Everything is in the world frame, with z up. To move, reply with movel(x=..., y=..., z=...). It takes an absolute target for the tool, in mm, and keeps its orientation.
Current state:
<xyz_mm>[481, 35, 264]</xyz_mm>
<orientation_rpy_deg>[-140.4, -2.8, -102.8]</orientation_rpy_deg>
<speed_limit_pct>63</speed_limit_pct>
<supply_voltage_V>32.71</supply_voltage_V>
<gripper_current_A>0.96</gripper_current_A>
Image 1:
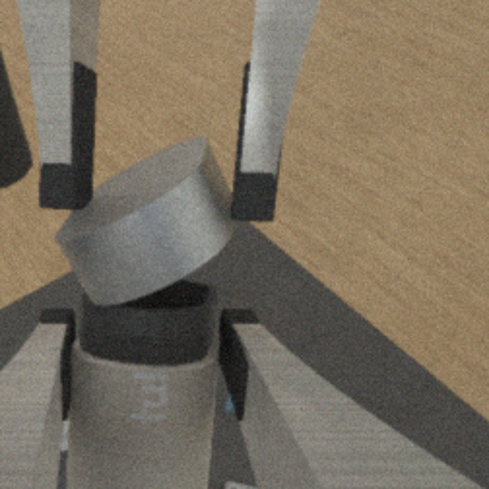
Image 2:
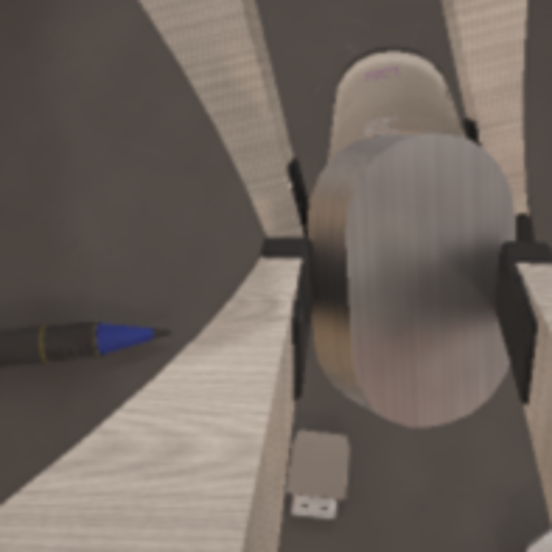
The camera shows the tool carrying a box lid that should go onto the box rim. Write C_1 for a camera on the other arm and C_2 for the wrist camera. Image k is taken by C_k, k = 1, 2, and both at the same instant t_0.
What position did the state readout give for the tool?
[481, 35, 264]
